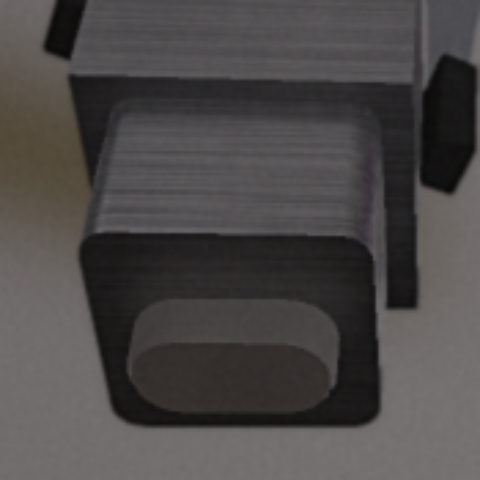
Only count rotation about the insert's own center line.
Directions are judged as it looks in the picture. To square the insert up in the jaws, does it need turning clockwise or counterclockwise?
Clockwise
